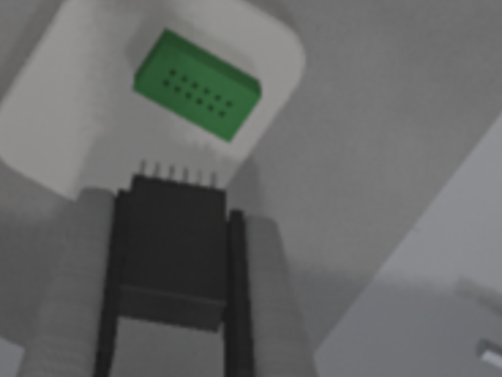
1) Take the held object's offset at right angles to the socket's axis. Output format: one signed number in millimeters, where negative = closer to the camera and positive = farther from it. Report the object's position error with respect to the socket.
5.7
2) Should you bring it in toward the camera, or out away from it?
In toward the camera
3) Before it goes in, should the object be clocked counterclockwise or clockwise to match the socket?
clockwise
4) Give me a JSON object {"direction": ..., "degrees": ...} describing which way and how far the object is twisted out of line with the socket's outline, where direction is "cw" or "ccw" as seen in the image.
{"direction": "ccw", "degrees": 20}
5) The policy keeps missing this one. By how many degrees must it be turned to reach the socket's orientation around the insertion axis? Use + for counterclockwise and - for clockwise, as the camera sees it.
-20°
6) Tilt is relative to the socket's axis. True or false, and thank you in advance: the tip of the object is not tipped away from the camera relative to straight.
True
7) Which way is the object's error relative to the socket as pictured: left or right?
Left
